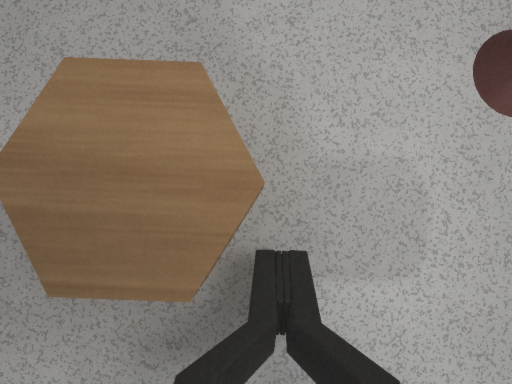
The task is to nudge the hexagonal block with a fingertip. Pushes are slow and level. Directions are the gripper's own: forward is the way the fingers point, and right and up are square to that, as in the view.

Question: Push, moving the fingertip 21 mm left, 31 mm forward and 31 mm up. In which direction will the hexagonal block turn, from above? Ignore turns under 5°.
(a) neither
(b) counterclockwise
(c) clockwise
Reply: b

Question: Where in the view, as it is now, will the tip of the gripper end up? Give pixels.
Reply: (229, 155)

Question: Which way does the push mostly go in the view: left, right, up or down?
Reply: up

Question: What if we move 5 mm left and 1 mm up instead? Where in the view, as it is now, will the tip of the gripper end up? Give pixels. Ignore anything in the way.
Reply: (266, 267)
